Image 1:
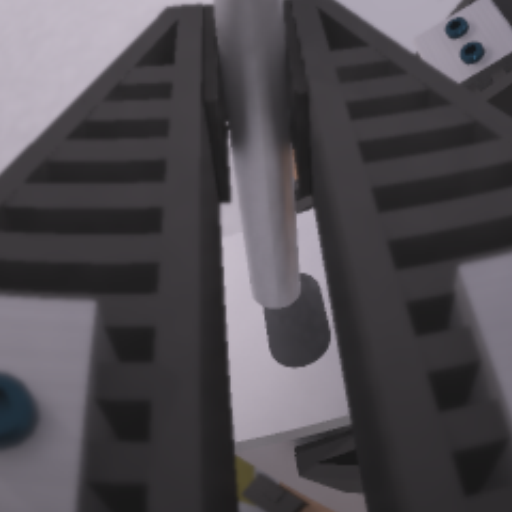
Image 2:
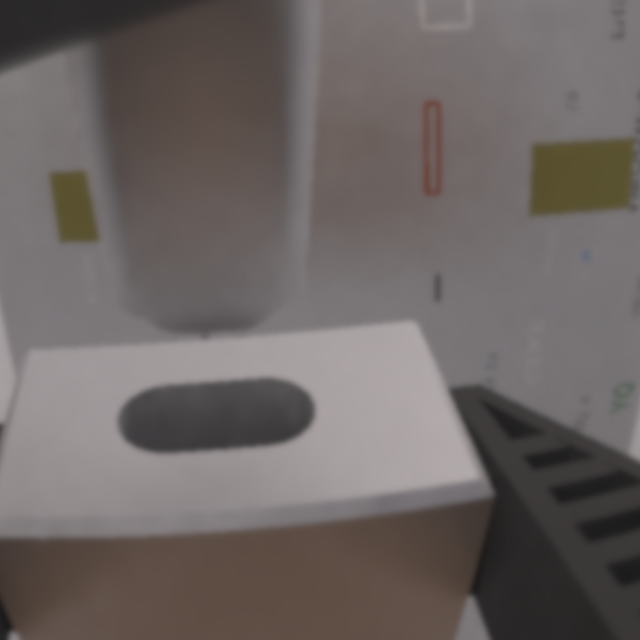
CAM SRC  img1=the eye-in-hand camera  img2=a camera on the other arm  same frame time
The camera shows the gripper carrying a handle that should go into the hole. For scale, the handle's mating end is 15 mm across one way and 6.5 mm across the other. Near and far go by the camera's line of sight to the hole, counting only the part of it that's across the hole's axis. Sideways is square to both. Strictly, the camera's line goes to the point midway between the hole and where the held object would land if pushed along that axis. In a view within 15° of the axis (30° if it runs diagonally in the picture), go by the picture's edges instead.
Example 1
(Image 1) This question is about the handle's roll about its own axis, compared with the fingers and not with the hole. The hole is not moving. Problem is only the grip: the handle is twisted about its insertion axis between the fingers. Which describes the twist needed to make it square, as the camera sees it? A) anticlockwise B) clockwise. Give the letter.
B
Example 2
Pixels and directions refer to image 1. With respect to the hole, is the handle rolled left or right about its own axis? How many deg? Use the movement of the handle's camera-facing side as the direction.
1 degree left
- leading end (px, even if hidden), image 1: (273, 281)
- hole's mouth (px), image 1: (295, 318)
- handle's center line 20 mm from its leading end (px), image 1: (264, 194)
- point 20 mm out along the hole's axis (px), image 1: (244, 256)
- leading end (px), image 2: (210, 313)
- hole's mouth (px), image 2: (216, 414)
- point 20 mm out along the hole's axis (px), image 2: (199, 217)
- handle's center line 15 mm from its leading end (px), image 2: (200, 173)
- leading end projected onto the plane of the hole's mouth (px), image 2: (219, 421)
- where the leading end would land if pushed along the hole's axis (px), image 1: (302, 315)
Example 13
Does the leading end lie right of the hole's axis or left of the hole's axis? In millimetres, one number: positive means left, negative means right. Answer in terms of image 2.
0
